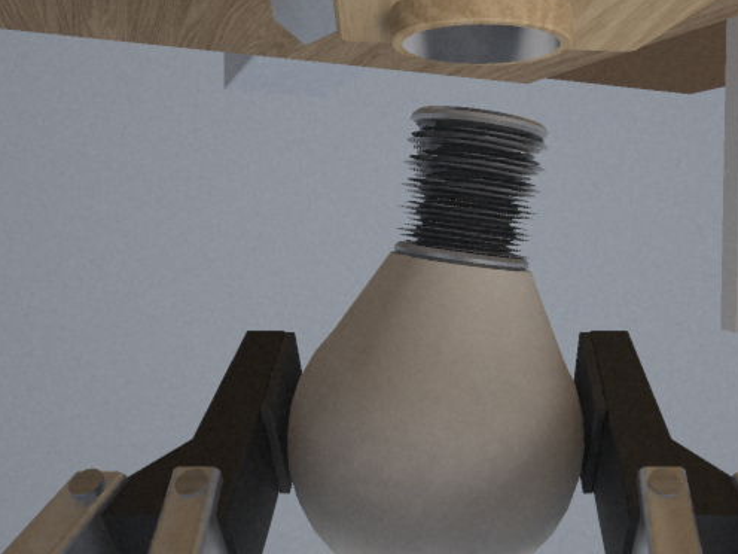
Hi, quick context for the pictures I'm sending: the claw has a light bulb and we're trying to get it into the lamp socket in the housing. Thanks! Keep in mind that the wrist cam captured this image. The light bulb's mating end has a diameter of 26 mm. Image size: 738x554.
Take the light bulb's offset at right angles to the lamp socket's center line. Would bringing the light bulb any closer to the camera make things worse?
No
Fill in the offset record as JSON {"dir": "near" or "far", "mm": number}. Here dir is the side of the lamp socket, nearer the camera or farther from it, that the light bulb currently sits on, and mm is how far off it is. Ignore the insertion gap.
{"dir": "far", "mm": 4.1}
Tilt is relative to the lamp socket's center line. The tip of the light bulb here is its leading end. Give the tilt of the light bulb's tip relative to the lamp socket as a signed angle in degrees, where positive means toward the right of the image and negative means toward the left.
+8°
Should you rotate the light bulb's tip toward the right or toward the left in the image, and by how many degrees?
Toward the left, 8°
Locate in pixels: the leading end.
[480, 120]
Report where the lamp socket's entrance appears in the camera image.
[481, 46]
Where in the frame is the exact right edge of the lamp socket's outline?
[559, 45]
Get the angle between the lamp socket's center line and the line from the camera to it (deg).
76 degrees
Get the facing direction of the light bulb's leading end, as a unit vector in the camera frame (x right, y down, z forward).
[0.14, -0.99, -0.04]
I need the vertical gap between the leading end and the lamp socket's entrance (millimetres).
12.3 mm
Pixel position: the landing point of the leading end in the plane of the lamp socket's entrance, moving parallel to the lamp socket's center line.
[480, 51]
